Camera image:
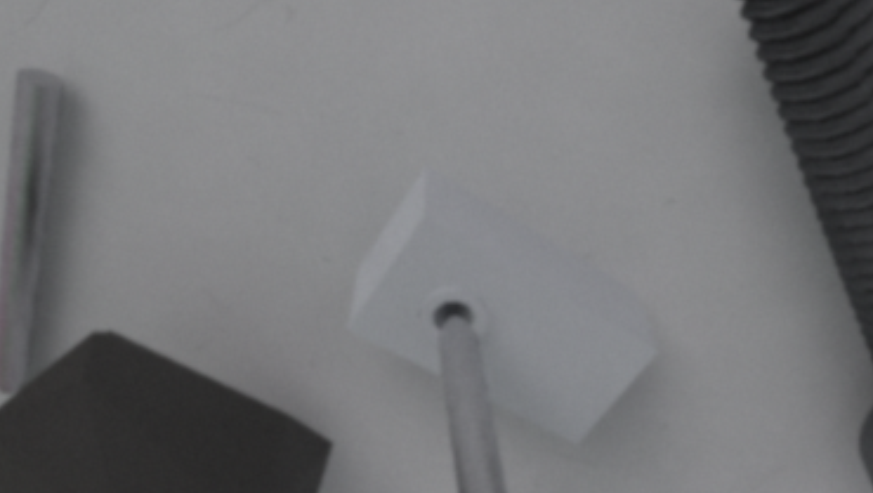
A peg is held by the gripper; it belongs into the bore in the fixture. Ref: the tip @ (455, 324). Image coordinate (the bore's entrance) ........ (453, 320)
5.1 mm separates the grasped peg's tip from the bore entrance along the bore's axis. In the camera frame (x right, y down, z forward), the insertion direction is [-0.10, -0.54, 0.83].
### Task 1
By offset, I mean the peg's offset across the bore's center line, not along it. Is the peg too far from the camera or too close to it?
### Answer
Too close to the camera, by 2 mm.

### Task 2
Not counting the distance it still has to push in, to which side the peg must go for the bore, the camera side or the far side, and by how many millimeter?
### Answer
To the far side, 2 mm.

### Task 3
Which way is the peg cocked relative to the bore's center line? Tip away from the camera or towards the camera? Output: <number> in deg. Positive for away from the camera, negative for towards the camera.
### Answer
-8

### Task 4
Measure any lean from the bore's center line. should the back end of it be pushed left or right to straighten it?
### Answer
left

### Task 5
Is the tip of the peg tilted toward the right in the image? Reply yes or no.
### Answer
no

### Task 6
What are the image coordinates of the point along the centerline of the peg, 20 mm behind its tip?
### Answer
(469, 411)

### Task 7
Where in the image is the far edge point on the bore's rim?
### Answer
(453, 337)

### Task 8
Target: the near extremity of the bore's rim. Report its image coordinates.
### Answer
(453, 303)

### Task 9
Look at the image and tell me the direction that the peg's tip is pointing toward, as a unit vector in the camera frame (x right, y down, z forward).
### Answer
[-0.19, -0.65, 0.73]

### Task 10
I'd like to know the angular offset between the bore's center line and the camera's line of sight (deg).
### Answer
31

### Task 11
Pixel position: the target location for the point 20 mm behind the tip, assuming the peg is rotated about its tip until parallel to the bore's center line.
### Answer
(456, 397)

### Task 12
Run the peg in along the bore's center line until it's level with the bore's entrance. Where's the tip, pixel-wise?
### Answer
(454, 308)
